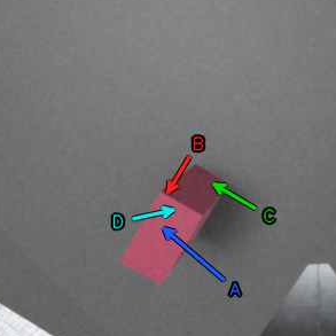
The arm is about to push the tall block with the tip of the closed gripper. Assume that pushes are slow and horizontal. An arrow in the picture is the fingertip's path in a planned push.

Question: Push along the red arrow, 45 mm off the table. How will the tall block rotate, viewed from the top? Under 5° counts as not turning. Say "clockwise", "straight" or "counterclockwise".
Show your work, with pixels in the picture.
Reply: The push goes from [189, 157] to [168, 191].
In the picture, it goes mostly down.
The center of mass is at [180, 217]. Projected to the push's height, it's at [176, 222].
The push's line passes left of the center of mass.
Pushing down, left of the center of mass, turns it counterclockwise.
Answer: counterclockwise
